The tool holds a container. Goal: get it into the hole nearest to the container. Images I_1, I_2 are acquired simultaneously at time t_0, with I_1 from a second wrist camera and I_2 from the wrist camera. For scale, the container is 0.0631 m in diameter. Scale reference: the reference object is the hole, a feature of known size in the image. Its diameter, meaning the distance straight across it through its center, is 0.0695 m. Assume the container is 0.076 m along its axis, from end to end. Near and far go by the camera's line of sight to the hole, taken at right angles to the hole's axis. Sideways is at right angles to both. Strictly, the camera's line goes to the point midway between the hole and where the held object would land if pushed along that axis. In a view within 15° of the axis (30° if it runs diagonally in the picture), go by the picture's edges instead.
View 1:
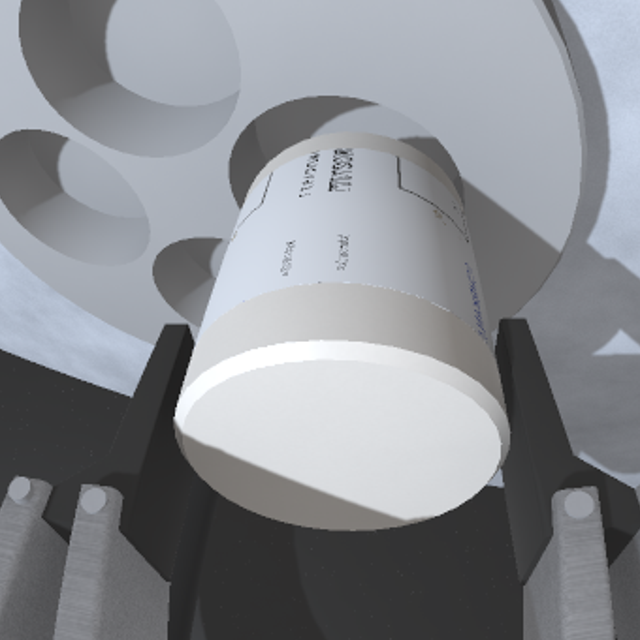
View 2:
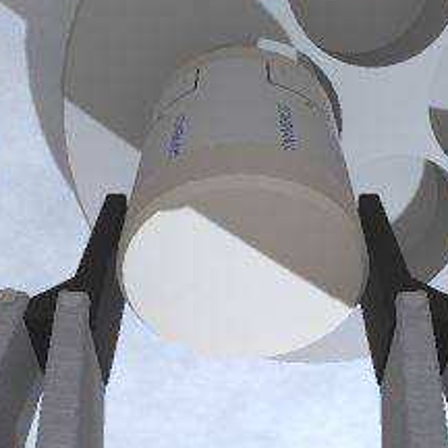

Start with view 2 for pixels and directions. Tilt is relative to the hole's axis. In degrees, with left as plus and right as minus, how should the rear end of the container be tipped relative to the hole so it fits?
-12°

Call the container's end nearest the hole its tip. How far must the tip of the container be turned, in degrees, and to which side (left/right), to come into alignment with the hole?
12 degrees, left

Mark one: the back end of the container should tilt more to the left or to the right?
right

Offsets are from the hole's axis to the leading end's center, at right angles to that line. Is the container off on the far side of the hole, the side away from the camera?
No

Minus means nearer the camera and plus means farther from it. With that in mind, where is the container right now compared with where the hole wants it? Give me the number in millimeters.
-6.0 mm

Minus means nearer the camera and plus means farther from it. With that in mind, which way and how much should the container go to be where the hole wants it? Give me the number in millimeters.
+6.0 mm

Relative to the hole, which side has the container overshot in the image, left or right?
Left

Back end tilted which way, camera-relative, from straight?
Away from the camera.
